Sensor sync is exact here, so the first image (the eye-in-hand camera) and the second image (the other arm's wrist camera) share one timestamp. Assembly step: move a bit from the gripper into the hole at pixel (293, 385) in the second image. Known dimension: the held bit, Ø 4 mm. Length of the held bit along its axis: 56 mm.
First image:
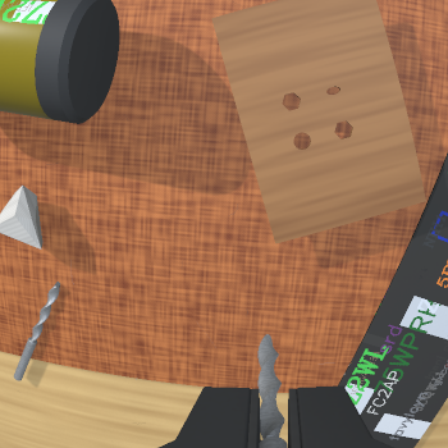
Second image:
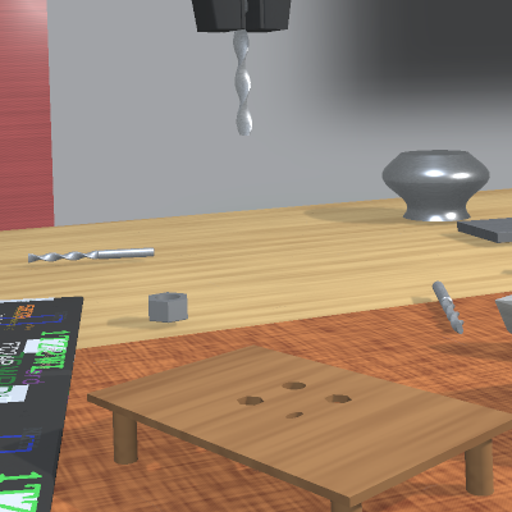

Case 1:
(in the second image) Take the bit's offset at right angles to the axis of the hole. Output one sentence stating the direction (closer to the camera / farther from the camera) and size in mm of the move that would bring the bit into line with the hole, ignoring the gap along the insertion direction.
Move it 37.2 mm closer to the camera.

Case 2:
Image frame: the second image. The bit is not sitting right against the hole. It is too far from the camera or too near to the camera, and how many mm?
Too far from the camera, by 37.2 mm.

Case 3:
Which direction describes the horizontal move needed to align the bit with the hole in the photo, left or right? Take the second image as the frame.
Right

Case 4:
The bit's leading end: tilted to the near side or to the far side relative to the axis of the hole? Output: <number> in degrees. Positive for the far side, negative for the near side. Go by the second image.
1
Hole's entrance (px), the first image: (302, 141)
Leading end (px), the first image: (267, 342)
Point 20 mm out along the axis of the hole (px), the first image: (309, 145)
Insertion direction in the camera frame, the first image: [-0.02, -0.19, 0.98]
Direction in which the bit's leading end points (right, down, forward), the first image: [-0.04, -0.17, 0.98]
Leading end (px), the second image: (244, 135)
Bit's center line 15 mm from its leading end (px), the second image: (242, 75)
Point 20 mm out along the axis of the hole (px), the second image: (290, 290)
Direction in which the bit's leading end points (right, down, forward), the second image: [0.04, 1.00, 0.02]
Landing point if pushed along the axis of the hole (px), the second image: (252, 337)
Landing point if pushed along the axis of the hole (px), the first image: (266, 261)
